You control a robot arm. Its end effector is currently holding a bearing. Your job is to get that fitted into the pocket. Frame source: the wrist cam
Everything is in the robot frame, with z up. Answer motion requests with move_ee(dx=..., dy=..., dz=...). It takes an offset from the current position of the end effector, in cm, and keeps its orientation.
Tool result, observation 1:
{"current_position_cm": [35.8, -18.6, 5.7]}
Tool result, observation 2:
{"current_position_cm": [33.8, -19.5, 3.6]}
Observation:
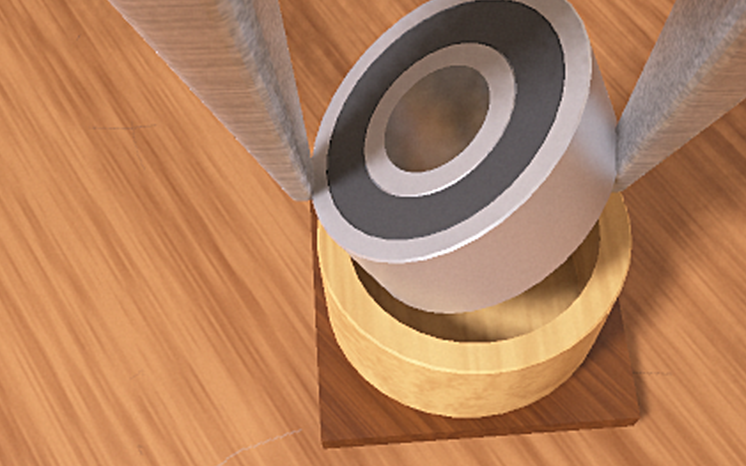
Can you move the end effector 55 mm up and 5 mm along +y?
move_ee(dx=0.0, dy=0.5, dz=5.5)
